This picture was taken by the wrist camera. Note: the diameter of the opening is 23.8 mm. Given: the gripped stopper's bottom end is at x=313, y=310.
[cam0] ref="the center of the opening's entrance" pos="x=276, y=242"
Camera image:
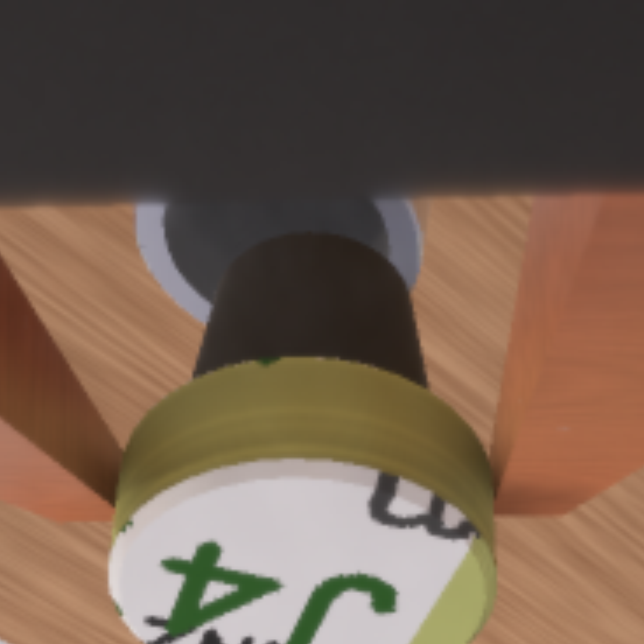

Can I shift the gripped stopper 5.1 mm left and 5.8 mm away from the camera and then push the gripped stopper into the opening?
No. Swing the gripped stopper's rear end 7.4° left, pivoting on its leading end. Then make that move, and slide it straight in.
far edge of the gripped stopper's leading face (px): x=295, y=380
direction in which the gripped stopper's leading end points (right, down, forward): [0.02, -0.84, 0.54]
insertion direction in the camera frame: [0.14, -0.82, 0.55]
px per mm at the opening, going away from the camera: 7.6
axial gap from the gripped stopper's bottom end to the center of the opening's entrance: 14.7 mm
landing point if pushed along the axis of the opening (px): x=335, y=211
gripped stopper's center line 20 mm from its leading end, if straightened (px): x=278, y=464
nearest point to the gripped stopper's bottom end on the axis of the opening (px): x=251, y=340
